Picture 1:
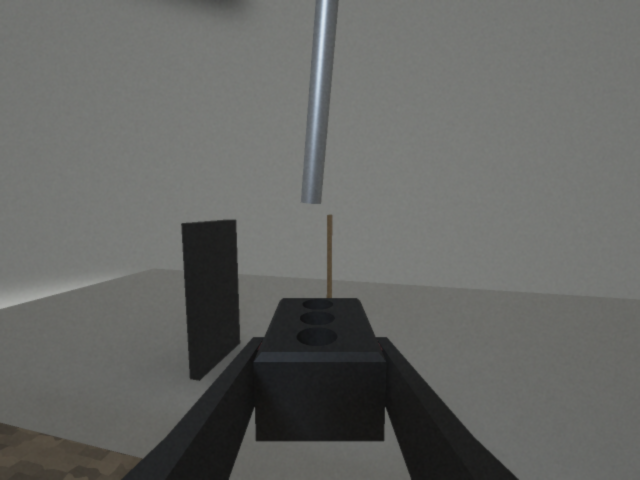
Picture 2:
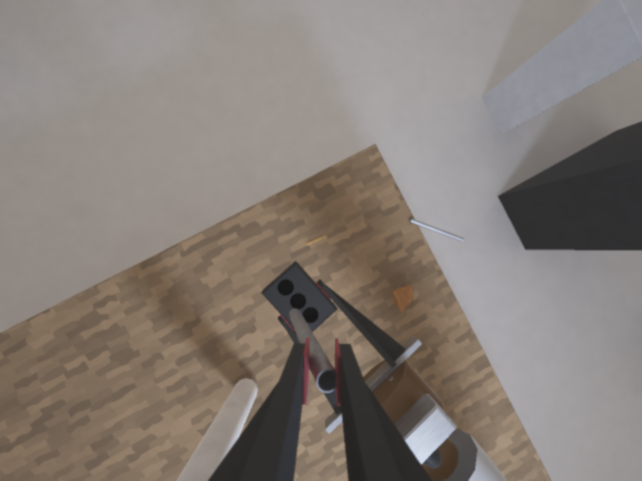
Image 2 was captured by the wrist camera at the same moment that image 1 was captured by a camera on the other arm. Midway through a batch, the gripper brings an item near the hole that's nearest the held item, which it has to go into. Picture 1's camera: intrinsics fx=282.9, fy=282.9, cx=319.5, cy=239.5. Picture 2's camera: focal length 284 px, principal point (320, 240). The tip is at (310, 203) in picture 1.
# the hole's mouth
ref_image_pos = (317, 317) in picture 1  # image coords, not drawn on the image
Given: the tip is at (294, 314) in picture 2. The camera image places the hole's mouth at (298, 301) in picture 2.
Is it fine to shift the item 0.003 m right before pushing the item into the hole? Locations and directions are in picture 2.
Not yet. Tilt the item's tail end 6.1 deg left, pivoting on its tip. Then make that move, and push it straight in.
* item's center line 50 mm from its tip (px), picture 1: (320, 80)
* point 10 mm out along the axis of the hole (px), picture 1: (317, 296)
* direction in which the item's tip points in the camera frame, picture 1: [-0.09, 0.98, 0.18]
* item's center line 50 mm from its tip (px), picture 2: (303, 331)
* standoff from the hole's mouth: 0.052 m
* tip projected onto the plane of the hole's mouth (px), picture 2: (294, 301)
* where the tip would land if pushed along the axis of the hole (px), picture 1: (311, 316)
